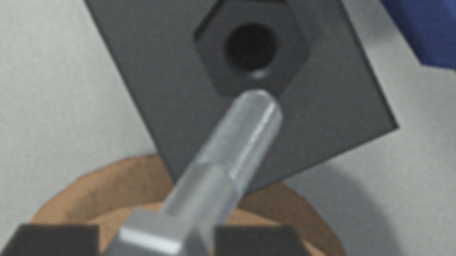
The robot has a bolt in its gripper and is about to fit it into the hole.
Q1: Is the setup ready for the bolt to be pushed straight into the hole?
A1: Not yet. Swing the bolt's back end 21 degrees to the right and 7 degrees away from the viewer, pivoting on its leading end. Move the bolt 1.2 mm to the right. Then push it straight in.

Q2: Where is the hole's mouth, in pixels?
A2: x=252, y=50

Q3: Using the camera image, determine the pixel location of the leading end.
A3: x=258, y=113

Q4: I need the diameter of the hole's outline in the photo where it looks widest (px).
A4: 50

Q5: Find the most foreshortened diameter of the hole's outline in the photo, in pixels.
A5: 47

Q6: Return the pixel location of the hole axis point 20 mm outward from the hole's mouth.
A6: x=270, y=119

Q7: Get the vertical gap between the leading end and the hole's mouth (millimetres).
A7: 17.8

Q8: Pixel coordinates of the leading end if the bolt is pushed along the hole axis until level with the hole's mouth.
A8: x=244, y=52

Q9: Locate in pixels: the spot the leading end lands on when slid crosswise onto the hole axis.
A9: x=267, y=110
